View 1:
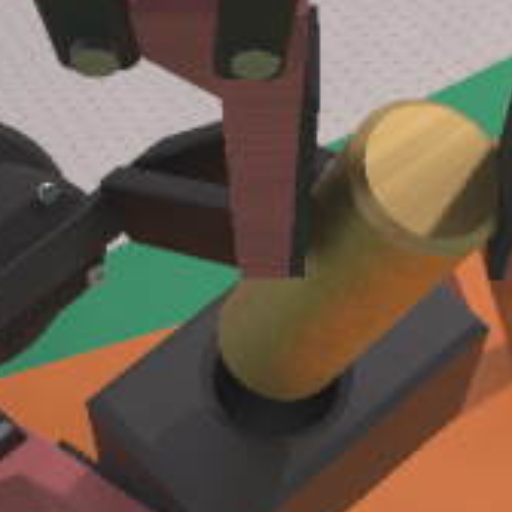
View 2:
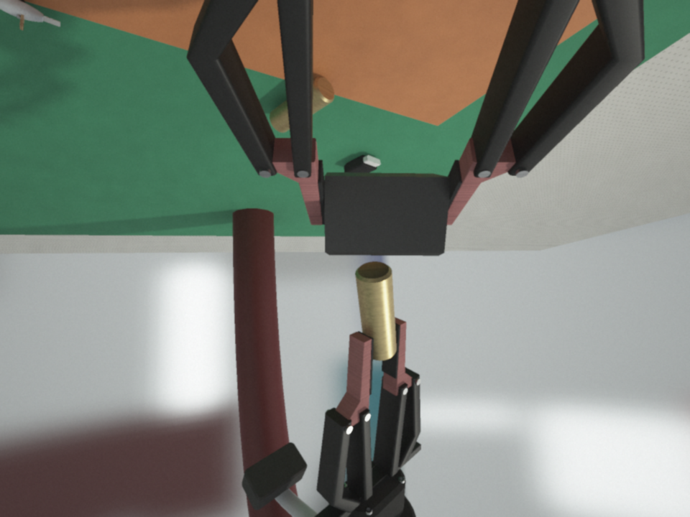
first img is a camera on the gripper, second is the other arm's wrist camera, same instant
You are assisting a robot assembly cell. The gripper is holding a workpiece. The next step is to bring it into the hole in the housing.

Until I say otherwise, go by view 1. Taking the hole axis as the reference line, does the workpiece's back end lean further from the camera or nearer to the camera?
Nearer
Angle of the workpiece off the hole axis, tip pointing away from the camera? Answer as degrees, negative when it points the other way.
5.2
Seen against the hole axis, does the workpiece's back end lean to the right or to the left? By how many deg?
Right, 15.9°
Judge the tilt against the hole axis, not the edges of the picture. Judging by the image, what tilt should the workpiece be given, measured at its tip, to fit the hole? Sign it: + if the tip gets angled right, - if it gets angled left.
15.9°
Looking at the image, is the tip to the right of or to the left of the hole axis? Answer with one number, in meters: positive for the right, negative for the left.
-0.0001
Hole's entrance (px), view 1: (276, 373)
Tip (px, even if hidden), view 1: (278, 340)
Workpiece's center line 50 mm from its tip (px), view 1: (398, 208)
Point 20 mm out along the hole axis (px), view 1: (280, 317)
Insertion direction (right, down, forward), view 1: [0.01, 0.40, 0.92]
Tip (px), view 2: (373, 269)
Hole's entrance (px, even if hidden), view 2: (374, 247)
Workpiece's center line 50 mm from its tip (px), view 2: (379, 337)
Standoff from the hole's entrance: 0.0124 m
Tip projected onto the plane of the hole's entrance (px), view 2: (374, 247)
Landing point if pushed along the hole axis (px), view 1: (276, 373)
